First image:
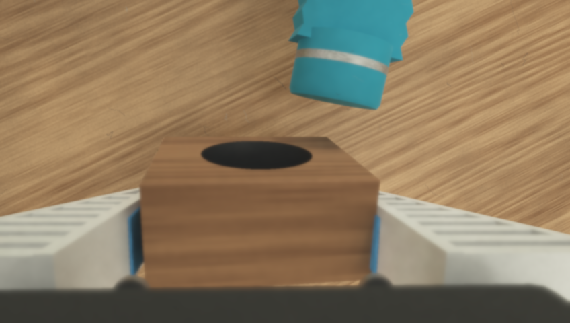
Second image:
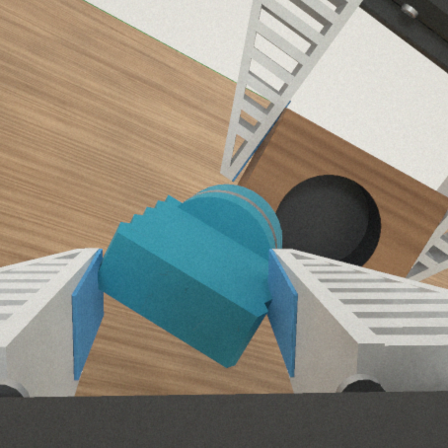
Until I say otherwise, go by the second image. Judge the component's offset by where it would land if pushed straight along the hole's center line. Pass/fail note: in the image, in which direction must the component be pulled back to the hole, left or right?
Right
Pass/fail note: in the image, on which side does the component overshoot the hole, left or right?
Left
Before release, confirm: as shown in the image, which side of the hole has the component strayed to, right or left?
Left
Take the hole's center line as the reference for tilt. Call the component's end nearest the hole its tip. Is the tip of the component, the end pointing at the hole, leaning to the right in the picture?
Yes
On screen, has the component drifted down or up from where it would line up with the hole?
Up
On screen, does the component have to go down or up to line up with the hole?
Down
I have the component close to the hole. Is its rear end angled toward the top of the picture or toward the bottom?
Bottom
